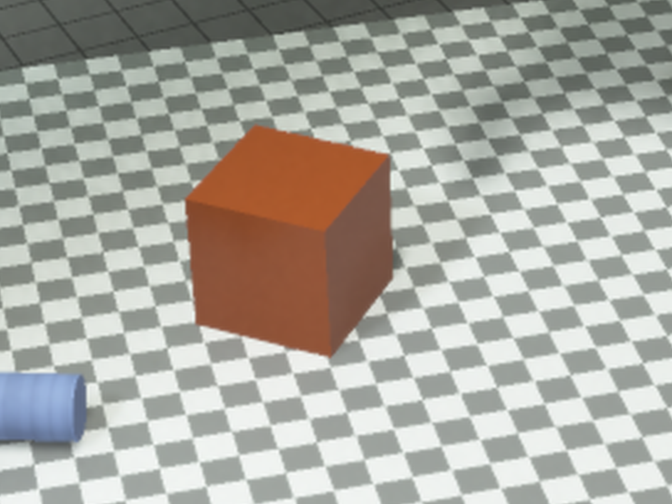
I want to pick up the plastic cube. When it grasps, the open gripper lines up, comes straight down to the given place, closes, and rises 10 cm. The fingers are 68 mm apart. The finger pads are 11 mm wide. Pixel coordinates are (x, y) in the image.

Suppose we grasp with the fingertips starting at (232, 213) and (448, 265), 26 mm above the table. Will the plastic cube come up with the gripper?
No
